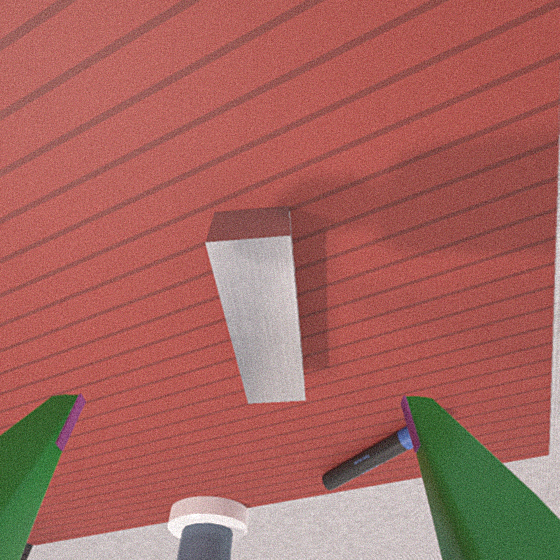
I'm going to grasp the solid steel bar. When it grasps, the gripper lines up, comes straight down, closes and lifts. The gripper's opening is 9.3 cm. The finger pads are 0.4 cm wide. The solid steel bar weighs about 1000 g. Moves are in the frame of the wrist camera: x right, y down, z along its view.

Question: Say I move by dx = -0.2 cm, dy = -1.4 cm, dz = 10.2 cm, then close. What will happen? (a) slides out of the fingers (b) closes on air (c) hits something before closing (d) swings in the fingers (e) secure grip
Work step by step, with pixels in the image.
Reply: Open fingertips: [176, 316] and [338, 317]
Their height above the table: 1.2 cm
Way in: clear.
The fingers overlap it by 1.5 cm from their tips.
Width at the pads: 3.7 cm
Once gripped, the pads press on it about 5° from head-on.
Weight: about 1000 g
Center of mass: [265, 318], 0.1 cm horizontally from the middle of where it's gripped
The pads can hold that.
Answer: e
